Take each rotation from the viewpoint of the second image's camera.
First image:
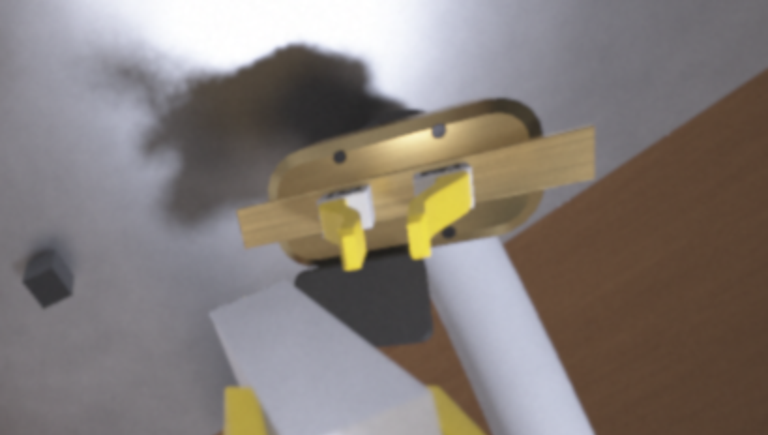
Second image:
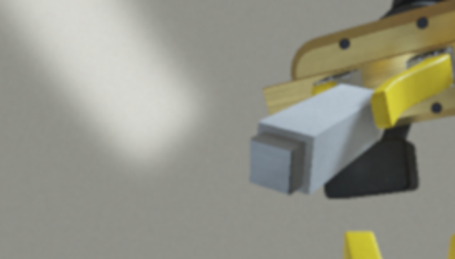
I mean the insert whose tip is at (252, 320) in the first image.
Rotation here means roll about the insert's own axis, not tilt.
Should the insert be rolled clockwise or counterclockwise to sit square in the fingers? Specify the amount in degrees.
21 degrees counterclockwise

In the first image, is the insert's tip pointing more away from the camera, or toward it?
Away

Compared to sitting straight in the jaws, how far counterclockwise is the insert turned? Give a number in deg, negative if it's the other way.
-21
